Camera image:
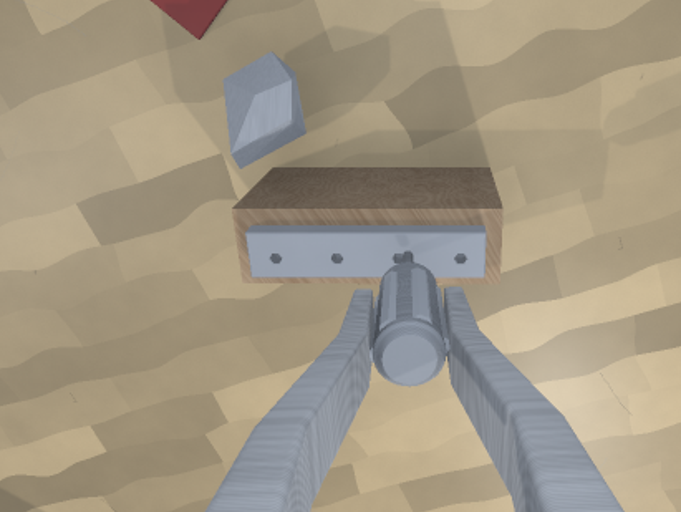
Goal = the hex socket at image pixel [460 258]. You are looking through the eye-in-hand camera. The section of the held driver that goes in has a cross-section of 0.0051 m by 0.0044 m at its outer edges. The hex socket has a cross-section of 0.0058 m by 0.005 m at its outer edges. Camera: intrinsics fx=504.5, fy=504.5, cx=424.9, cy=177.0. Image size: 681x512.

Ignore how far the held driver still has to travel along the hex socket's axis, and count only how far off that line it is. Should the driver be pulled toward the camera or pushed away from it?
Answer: pushed
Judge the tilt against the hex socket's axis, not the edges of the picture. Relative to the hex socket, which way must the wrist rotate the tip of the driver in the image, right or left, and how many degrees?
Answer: Right, 4 degrees
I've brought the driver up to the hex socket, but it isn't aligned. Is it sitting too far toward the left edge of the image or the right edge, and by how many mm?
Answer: The left edge, 24.0 mm
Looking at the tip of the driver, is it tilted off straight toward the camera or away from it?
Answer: Away
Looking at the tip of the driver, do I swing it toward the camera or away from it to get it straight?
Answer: Toward
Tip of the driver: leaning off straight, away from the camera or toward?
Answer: Away
